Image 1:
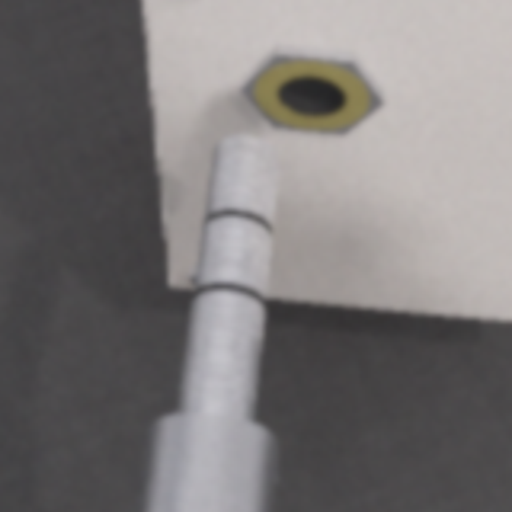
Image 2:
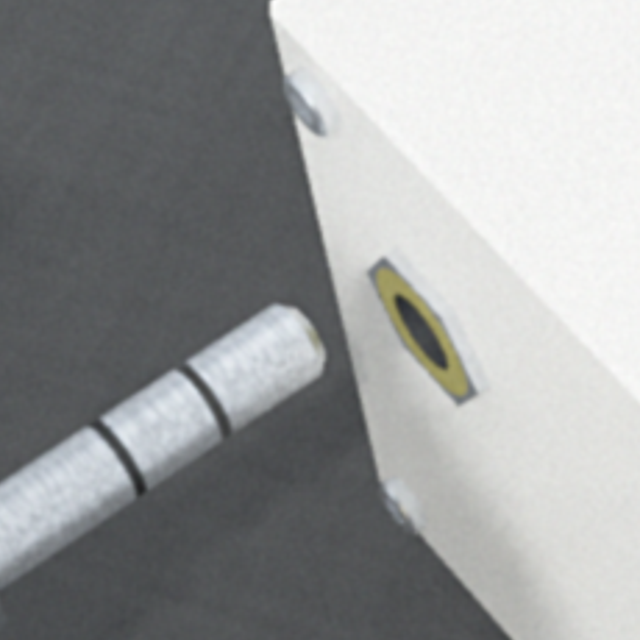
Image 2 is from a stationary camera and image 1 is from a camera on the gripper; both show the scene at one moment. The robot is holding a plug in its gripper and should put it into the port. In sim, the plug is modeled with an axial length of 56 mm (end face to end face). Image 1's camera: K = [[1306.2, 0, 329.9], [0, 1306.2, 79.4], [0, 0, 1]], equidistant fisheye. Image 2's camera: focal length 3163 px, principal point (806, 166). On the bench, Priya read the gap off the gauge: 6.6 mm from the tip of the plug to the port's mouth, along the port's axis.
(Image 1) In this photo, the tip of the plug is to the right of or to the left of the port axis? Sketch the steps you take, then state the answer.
Tip at (247, 147), port at (312, 96)
Gap along the axis ≈ 6.6 mm
Pushed straight in, it lands at (255, 91)
Its miss has a component of 57.1 px left
Scale that way ≈ 10.23 px/mm
Offset = 57.1 / 10.23 = 5.6 mm
Answer: left
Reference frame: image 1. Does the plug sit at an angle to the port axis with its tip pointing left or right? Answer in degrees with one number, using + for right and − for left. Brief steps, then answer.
Tip at (247, 147)
30 mm back along its center line: (213, 440)
If it were straight, that would be at (205, 443)
The difference has a component of 7.4 px right
At about 12.03 px/mm, that's 7.4 / 12.03 = 0.6 mm
Its rear end leans asin(0.6 / 30) = 1° that way, so its tip points left
Answer: -1
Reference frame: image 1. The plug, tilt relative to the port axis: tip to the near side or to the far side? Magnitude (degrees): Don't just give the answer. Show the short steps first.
Tip at (247, 147)
30 mm back along its center line: (213, 440)
If it were straight, that would be at (205, 443)
The difference has a component of 3.7 px to the near side
At about 4.14 px/mm, that's 3.7 / 4.14 = 0.9 mm
Its rear end leans asin(0.9 / 30) = 2° that way, so its tip points to the far side
Answer: 2° to the far side
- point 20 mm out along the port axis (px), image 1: (291, 276)
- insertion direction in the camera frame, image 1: [0.08, -0.80, 0.60]
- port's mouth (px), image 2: (421, 332)
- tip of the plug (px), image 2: (306, 332)
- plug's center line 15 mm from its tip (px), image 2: (139, 444)
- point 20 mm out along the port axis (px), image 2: (197, 482)
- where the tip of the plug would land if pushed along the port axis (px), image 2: (378, 285)
